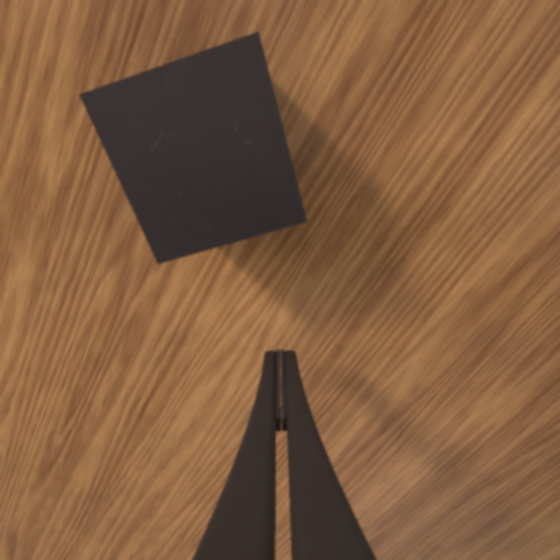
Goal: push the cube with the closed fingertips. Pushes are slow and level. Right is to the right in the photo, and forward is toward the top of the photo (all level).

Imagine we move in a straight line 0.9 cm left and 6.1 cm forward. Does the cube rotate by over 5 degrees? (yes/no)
yes
